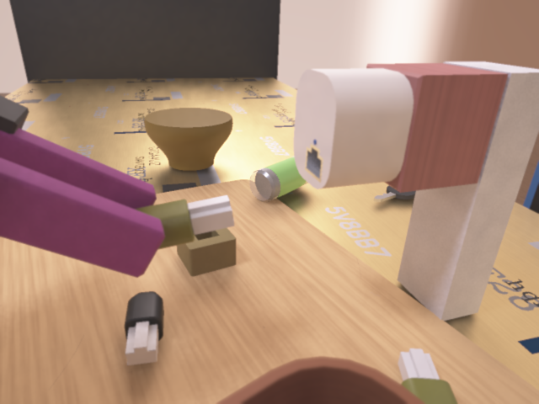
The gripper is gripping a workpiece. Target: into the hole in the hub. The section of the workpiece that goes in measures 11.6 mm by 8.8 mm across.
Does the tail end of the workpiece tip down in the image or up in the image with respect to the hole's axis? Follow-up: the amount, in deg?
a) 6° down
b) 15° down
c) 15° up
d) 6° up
a
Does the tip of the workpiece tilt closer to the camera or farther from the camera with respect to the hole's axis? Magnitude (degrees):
7° closer
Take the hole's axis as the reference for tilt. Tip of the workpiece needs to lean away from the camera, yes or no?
Yes
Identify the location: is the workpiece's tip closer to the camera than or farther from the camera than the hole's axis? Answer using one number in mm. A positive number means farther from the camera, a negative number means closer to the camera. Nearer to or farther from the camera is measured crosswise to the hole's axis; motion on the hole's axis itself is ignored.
6.0
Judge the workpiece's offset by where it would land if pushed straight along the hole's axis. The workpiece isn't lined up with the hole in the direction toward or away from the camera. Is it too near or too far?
Too far
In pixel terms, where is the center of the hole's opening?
(313, 164)
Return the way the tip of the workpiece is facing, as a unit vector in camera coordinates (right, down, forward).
[0.96, -0.21, 0.17]
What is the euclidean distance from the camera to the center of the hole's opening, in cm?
15.3 cm
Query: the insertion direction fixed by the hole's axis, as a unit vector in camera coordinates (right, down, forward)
[0.95, -0.11, 0.30]
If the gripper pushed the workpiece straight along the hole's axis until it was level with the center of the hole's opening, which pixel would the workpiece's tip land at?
(310, 201)
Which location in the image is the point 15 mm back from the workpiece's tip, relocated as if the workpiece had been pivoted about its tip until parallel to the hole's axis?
(190, 215)
